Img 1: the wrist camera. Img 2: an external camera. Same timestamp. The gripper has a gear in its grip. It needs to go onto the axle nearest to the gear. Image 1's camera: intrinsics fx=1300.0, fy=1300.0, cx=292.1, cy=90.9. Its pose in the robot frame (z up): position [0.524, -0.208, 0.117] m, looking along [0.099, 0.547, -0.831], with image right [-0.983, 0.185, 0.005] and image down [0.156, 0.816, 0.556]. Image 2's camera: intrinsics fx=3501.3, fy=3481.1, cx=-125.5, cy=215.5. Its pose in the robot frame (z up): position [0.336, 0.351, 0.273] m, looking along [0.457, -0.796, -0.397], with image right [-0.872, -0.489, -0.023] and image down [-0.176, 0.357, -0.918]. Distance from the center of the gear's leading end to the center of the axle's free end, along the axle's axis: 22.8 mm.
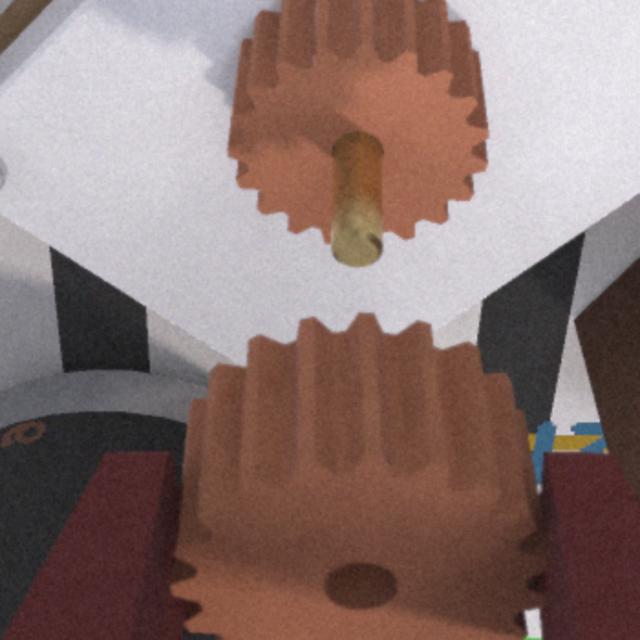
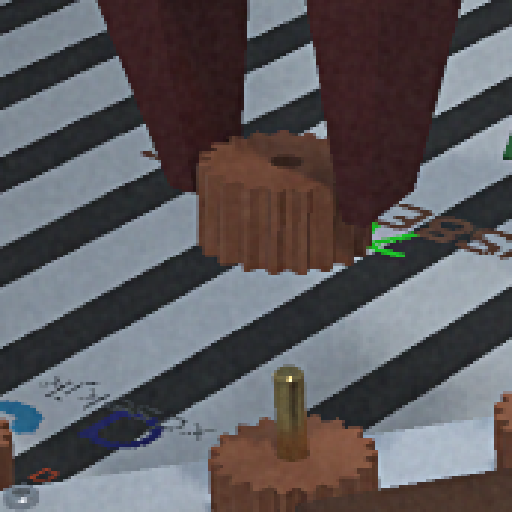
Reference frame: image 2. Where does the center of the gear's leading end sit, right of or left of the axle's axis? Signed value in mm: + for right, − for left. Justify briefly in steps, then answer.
Leading end at (284, 242), axle at (288, 371)
Gap along the axis ≈ 22.8 mm
Pushed straight on, it lands at (291, 368)
Its miss has a component of 3.2 px right
Scale that way ≈ 6.19 px/mm
Offset = 3.2 / 6.19 = 0.5 mm
So: +0.5

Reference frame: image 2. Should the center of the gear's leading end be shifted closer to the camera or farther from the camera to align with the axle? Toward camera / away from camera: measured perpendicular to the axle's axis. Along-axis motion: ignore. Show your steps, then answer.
Image 2: leading end at (284, 242), axle at (288, 371)
Image 1: leading end at (355, 439), axle at (357, 252)
Let g be the gap along the axis, d the offset away from image 2's camera, and s the offset to the right in image 2
s ≈ 0.5 mm
In image 2 it looks 20.7 mm out along the axis: 0.89 g + 0.45 d = 20.7
In image 1 it looks 15.1 mm out along the axis: 0.69 g - 0.6 d - 0.4 s = 15.1
Solving: g = 22.9 mm, d = 0.8 mm
So: Closer

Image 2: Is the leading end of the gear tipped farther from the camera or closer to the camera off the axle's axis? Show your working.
Leading end at (284, 242)
10 mm back along its center line: (285, 184)
If it were straight, that would be at (281, 185)
The difference has a component of 1.0 px farther from the camera
At about 2.53 px/mm, that's 1.0 / 2.53 = 0.4 mm
Its tail end leans asin(0.4 / 10) = 2° that way, so its leading end points closer to the camera
So: Closer
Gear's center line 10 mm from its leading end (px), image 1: (359, 540)
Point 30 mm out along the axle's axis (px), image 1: (355, 522)
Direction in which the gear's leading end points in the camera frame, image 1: [0.01, -0.54, 0.84]
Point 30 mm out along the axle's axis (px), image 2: (278, 203)
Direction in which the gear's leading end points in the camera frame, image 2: [0.02, 0.93, 0.37]
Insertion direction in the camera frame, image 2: [0.10, 0.91, 0.40]
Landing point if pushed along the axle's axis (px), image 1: (356, 245)

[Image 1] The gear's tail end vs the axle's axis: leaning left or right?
Right

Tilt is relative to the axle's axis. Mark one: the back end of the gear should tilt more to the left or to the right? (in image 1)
left
